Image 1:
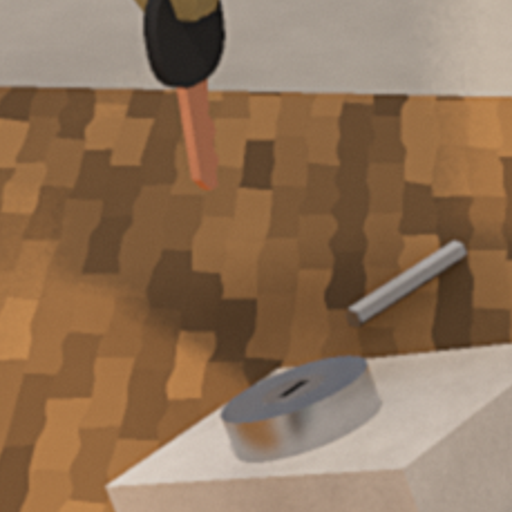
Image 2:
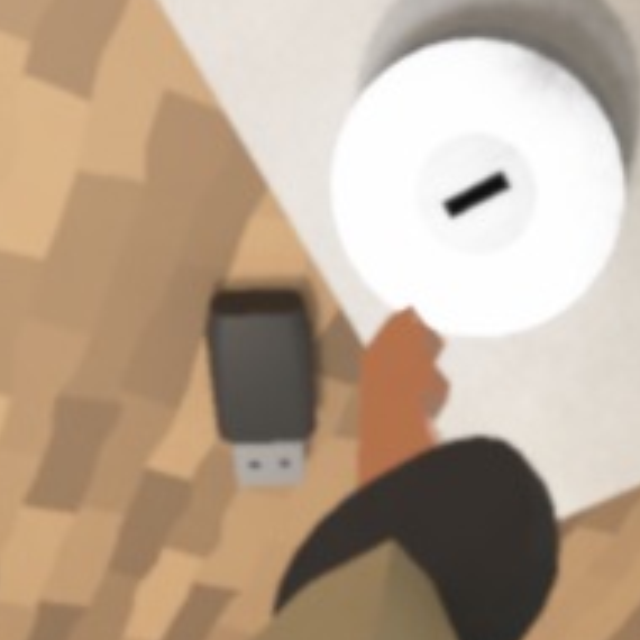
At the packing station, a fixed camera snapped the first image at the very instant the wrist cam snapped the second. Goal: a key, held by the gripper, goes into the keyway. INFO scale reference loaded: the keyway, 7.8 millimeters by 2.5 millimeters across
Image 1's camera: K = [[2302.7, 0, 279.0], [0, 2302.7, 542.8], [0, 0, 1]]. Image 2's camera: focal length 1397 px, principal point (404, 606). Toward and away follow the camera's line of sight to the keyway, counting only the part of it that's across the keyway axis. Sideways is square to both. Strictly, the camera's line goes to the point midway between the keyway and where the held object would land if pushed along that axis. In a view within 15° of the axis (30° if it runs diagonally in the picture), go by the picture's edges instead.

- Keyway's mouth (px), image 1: (293, 389)
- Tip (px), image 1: (210, 187)
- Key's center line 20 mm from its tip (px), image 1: (194, 87)
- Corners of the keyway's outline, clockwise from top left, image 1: (277, 397), (301, 381), (309, 380), (286, 396)
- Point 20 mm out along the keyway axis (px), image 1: (259, 296)
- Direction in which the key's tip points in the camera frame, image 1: [0.14, 0.87, 0.48]
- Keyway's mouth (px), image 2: (476, 195)
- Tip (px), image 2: (408, 317)
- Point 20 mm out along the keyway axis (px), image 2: (454, 251)
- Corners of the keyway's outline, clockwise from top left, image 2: (439, 202), (502, 167), (513, 188), (450, 222)
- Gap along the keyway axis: 43.2 mm
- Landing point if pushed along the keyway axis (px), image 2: (466, 179)
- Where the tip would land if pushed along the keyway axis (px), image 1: (286, 390)
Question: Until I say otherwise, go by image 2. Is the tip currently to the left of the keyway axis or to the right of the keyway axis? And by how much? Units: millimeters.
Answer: 1.6 mm left
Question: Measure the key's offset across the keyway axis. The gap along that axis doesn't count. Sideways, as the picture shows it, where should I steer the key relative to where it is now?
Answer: Further right
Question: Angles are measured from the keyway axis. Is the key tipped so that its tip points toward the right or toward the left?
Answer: Its tip points toward the left.
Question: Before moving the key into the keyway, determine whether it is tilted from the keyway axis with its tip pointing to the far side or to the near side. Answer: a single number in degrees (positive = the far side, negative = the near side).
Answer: -8.7
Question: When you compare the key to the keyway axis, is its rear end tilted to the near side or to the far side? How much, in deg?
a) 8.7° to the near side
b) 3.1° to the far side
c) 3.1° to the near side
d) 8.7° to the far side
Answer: d
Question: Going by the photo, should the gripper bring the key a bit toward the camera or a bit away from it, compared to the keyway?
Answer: A bit away from the camera, 1.1 mm.
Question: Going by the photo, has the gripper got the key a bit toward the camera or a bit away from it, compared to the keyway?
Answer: A bit toward the camera, 1.1 mm.
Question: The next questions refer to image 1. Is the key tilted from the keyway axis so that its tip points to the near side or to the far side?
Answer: Far side
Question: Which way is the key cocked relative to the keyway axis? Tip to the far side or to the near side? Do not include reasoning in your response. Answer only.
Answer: Far side
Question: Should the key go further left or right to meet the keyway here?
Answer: right
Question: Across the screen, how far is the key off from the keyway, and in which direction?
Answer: 1.4 mm to the left
